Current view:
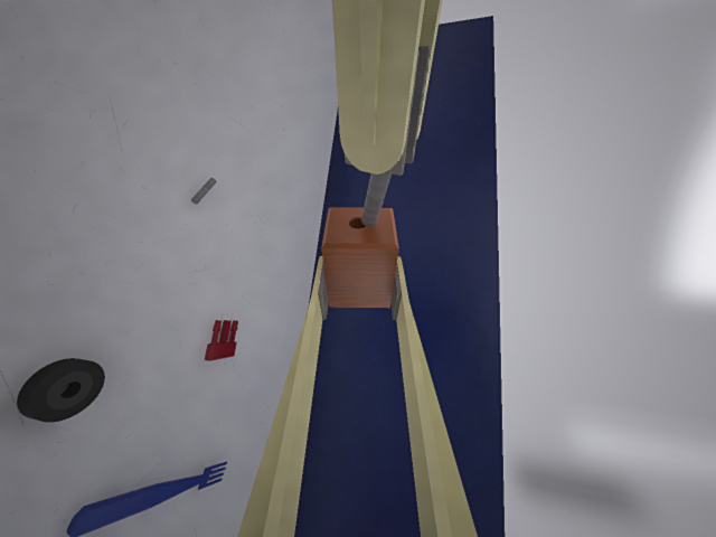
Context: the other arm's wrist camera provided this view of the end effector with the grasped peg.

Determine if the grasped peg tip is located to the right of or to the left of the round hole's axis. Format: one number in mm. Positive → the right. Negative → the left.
4.6
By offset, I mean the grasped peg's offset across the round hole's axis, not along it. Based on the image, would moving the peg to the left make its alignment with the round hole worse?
No
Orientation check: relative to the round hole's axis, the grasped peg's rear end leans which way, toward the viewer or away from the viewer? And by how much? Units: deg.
Toward, 16 deg
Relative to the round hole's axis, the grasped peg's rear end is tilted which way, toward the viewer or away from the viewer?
Toward
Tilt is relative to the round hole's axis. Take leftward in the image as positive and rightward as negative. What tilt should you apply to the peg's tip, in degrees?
-8°
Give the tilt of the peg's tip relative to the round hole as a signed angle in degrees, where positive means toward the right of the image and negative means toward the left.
-8°
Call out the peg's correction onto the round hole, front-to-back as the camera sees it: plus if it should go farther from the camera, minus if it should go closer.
+2.0 mm
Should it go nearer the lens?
No
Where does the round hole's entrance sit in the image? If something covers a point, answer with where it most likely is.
(357, 222)
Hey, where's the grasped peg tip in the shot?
(368, 221)
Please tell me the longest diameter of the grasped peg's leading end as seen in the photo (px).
13 px
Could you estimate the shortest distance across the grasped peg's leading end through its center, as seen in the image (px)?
10 px
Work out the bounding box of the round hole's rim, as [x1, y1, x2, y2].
[349, 217, 366, 227]
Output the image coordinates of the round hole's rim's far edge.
(358, 217)
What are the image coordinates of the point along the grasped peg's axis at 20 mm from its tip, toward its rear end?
(378, 184)
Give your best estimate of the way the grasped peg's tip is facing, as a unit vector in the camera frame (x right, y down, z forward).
[-0.13, 0.48, 0.87]
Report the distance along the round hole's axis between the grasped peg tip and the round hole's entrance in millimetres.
2.0 mm
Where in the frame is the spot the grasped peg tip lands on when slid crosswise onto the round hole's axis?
(357, 218)
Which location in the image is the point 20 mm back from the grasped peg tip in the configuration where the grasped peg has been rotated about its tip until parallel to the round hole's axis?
(370, 174)
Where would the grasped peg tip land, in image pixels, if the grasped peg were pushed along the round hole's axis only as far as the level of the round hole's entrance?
(368, 225)
